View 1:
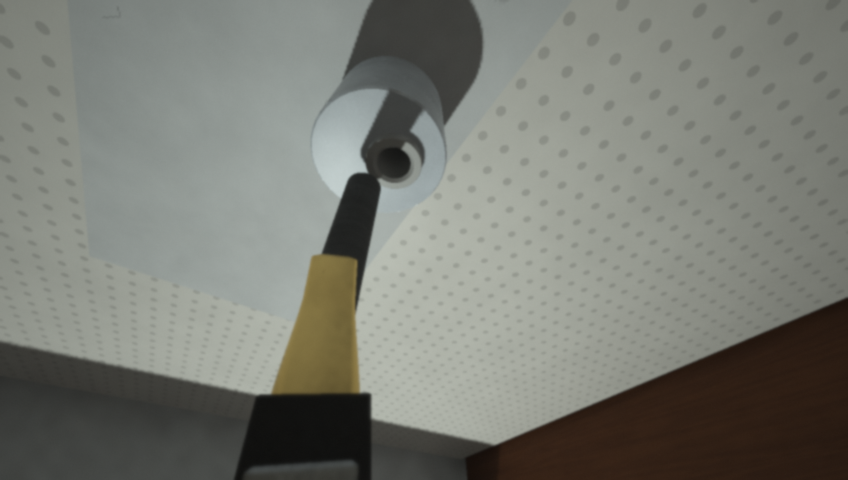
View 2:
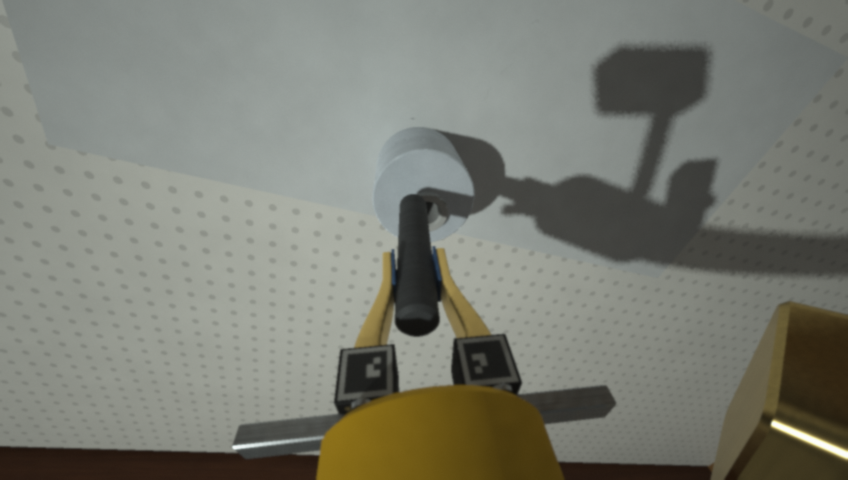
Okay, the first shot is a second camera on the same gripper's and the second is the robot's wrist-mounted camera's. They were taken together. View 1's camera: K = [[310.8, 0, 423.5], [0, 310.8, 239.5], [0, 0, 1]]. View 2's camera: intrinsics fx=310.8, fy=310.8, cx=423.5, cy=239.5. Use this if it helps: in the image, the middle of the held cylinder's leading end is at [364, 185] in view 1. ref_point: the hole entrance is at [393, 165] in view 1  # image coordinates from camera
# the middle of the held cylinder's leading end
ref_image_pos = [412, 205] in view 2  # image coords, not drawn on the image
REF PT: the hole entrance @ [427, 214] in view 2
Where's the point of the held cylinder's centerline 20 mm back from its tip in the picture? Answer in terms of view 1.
[357, 210]

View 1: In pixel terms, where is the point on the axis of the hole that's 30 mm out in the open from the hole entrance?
[388, 198]

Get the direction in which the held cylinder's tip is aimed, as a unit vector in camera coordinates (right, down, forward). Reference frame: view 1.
[0.01, -0.68, 0.73]

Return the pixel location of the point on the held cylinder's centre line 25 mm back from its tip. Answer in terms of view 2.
[413, 224]

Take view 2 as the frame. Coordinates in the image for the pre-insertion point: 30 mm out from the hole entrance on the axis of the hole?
[431, 237]

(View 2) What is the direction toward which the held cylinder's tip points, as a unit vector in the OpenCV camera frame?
[-0.05, -0.53, 0.84]

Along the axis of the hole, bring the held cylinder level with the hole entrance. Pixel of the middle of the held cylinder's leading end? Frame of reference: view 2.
[412, 198]

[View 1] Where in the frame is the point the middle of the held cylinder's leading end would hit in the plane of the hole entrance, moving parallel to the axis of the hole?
[367, 175]

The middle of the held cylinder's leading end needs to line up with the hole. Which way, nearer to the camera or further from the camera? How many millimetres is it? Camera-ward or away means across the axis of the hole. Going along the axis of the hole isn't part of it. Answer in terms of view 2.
12.9 mm further

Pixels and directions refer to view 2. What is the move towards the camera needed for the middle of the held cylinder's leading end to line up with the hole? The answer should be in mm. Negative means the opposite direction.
-12.9

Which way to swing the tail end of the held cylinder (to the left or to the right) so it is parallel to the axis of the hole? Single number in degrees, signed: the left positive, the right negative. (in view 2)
-2.0

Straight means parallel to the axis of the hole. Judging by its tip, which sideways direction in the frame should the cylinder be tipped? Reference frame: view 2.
Left
